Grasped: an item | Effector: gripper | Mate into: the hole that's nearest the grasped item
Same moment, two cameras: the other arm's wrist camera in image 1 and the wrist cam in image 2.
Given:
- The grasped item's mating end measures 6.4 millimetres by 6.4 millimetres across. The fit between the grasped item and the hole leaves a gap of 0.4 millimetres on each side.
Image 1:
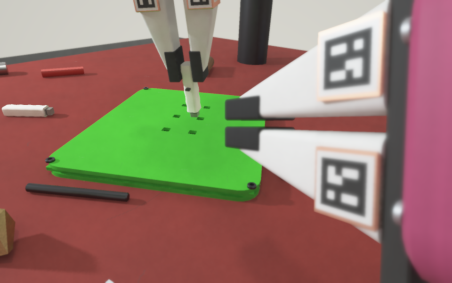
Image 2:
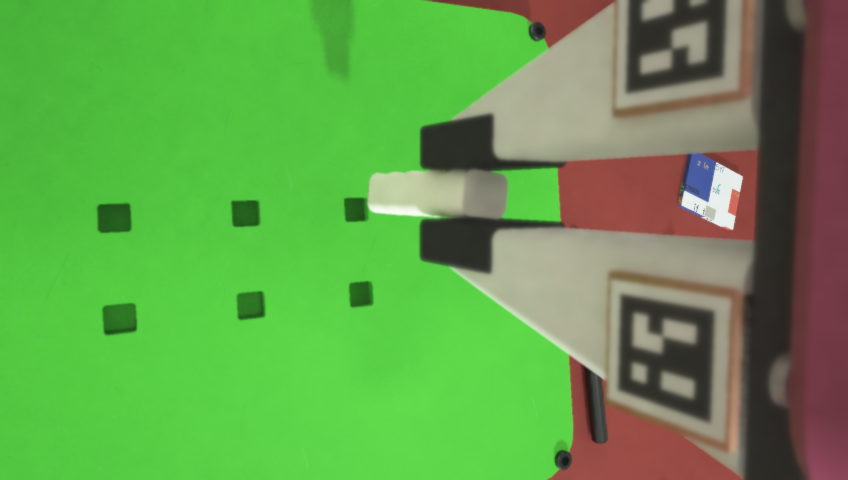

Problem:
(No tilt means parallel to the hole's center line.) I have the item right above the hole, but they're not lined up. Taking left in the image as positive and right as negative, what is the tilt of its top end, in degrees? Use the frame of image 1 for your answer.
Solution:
7°
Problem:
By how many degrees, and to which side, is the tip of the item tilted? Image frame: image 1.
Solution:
7° to the right
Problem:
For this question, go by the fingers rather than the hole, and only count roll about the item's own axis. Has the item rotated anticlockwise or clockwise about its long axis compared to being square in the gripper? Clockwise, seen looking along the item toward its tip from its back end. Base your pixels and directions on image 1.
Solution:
Clockwise
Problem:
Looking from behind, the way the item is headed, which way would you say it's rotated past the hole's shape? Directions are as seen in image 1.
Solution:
Clockwise.
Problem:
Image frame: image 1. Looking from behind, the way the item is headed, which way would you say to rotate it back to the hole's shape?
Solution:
Counterclockwise.
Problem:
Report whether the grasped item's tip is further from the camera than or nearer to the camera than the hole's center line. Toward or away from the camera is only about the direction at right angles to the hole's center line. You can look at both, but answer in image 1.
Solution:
Nearer
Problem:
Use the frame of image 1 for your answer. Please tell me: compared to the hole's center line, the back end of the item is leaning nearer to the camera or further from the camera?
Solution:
Nearer
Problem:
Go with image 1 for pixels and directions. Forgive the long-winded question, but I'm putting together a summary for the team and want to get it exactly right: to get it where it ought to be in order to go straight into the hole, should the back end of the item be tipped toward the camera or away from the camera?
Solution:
Away
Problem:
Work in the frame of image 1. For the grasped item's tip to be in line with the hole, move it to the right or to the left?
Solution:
Left
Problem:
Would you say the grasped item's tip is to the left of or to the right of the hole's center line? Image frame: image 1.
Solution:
Right
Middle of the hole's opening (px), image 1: (192, 132)
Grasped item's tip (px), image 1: (195, 115)
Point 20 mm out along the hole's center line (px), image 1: (192, 111)
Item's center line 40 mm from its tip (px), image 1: (188, 69)
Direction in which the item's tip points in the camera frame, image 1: [0.07, 0.83, 0.55]
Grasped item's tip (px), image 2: (378, 194)
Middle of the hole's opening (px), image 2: (356, 209)
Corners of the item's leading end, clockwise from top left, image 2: (368, 180), (390, 183), (388, 207), (366, 205)
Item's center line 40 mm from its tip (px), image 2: (471, 194)
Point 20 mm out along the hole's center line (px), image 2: (382, 203)
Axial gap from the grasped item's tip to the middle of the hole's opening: 16.4 mm
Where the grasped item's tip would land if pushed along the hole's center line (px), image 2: (357, 199)
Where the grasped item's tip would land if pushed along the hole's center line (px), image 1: (195, 132)
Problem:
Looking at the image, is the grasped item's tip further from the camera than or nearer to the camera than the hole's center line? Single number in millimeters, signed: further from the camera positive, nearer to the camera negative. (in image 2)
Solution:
+1.0
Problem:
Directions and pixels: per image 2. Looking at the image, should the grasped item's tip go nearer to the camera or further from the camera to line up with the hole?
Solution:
Nearer
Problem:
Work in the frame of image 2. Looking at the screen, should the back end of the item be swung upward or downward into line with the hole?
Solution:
upward
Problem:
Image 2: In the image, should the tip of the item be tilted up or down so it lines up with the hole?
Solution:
down
